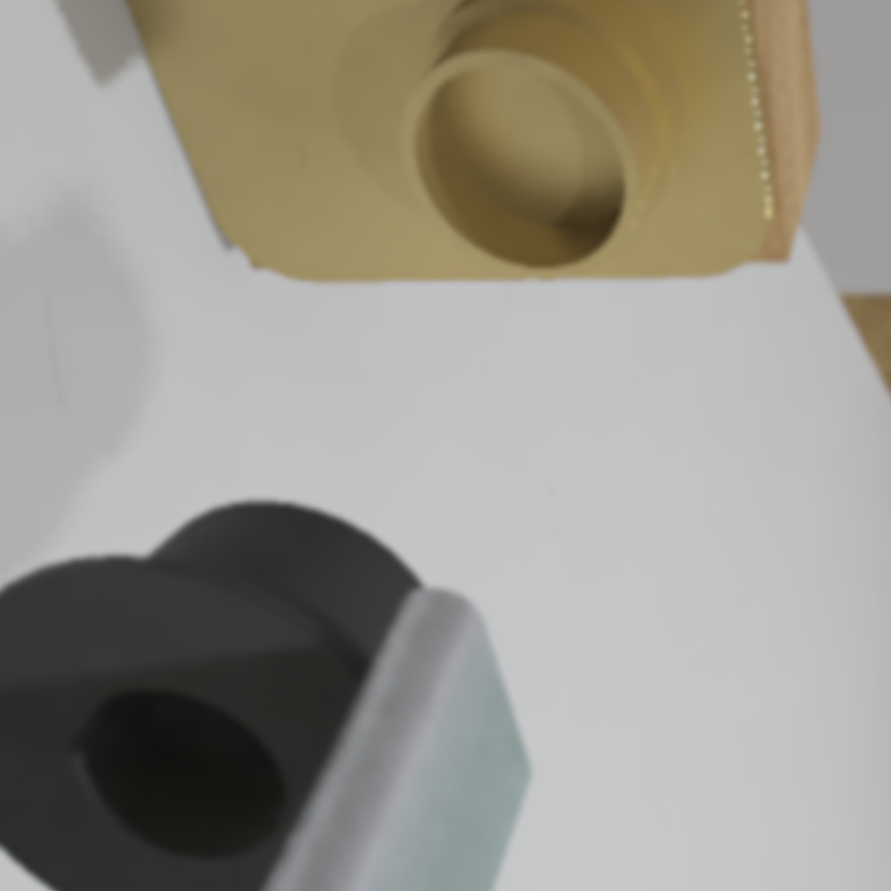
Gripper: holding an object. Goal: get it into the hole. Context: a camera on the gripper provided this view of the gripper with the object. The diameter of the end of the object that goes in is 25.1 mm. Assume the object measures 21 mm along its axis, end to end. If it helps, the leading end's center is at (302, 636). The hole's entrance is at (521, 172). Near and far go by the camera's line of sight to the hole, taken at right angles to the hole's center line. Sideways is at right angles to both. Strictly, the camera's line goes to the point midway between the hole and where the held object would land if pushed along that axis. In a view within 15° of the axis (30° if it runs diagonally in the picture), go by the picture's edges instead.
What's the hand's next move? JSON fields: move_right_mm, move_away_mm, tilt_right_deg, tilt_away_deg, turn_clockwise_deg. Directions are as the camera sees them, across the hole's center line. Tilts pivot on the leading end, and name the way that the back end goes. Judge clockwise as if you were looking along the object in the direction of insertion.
{"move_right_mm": -3.7, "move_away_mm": -4.2, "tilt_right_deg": 7, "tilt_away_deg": 9, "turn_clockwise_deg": 0}
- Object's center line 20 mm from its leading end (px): (189, 766)
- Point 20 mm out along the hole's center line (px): (477, 244)
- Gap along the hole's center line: 82.4 mm
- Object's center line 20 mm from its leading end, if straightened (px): (208, 807)
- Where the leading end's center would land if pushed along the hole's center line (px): (534, 215)
